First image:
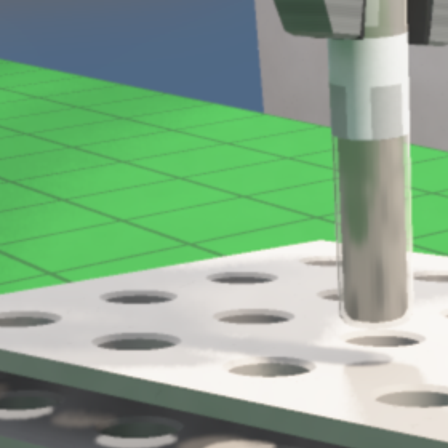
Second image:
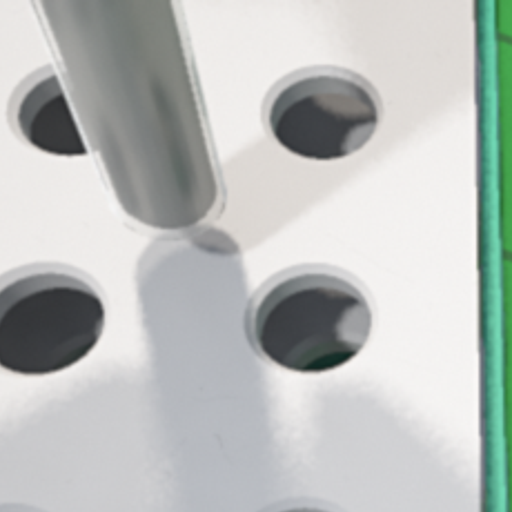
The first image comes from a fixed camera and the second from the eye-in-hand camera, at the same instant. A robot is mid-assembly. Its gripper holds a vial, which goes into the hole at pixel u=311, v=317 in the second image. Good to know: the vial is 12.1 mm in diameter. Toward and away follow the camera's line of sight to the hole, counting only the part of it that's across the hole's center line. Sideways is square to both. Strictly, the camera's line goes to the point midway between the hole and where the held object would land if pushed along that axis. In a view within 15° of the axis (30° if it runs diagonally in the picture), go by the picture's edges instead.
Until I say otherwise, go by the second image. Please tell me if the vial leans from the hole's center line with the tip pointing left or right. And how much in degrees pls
left, 7.3 degrees
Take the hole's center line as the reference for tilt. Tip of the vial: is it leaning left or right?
Left.
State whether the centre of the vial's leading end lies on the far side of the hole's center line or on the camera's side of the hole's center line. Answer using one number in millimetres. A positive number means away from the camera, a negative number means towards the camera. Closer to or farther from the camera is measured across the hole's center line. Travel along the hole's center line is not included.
15
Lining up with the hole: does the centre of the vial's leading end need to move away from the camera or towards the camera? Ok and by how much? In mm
towards, 15 mm
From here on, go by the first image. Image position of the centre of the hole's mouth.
[269, 366]
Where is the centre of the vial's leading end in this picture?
[376, 318]
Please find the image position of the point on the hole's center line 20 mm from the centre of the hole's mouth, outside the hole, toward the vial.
[268, 242]
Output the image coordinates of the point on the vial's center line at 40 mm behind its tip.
[368, 69]
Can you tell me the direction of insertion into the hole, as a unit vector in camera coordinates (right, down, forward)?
[-0.02, 0.97, 0.24]
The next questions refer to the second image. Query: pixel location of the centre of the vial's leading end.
[170, 200]
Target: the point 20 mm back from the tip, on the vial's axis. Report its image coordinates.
[122, 48]
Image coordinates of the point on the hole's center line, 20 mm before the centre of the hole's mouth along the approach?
[267, 202]
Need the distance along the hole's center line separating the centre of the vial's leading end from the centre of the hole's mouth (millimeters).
7 mm
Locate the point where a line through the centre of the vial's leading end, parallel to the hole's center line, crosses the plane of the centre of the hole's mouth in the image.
[191, 240]
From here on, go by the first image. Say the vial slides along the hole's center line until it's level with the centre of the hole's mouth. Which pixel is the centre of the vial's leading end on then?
[375, 361]
